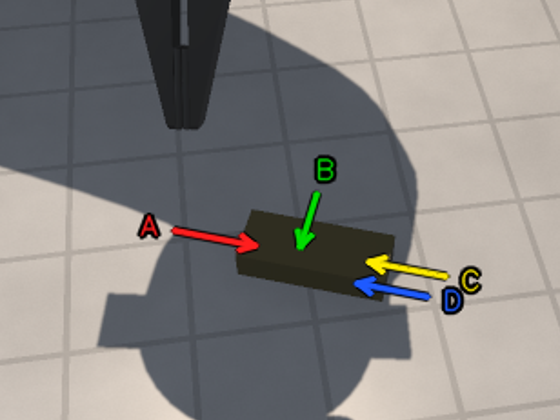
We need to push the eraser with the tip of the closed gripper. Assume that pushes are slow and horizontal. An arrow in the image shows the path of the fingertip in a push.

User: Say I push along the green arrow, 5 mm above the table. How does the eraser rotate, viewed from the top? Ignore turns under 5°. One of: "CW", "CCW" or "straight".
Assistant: CCW
